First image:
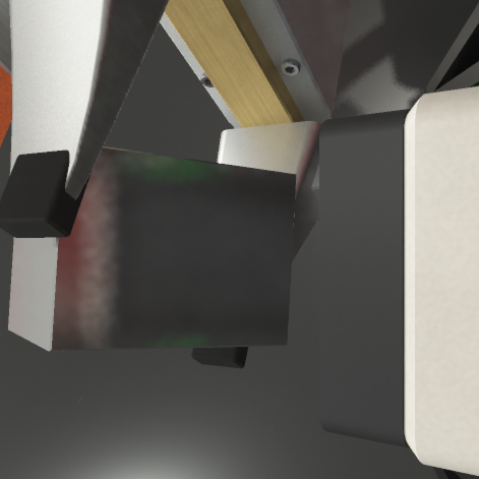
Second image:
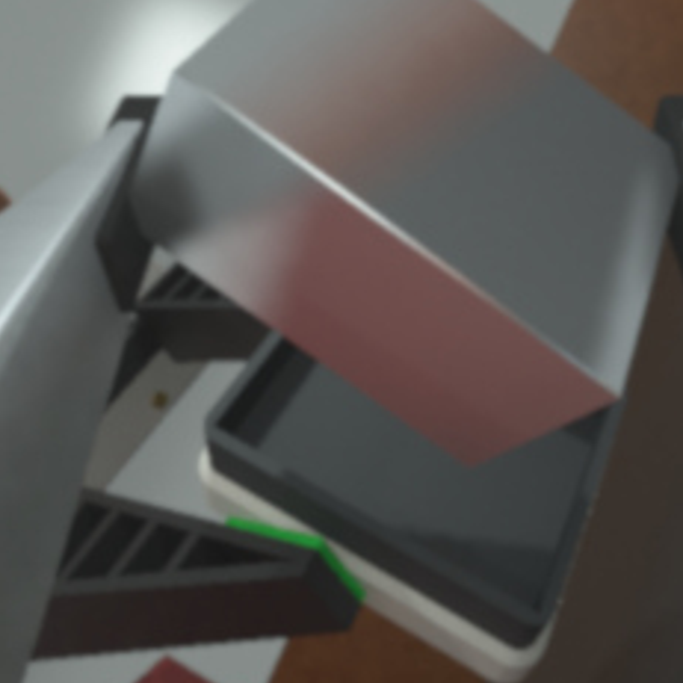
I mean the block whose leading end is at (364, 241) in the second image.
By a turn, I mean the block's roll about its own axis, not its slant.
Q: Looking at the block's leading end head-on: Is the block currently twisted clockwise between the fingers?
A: No
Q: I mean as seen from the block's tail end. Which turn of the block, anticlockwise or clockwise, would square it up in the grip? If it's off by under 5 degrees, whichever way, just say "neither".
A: Anticlockwise
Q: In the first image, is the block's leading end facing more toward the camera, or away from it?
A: Toward
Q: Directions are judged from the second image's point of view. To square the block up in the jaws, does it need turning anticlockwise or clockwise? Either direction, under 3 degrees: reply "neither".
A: Anticlockwise
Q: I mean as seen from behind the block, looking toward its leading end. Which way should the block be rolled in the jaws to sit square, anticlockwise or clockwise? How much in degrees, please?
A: Anticlockwise, 27 degrees
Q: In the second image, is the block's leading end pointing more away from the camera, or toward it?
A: Away
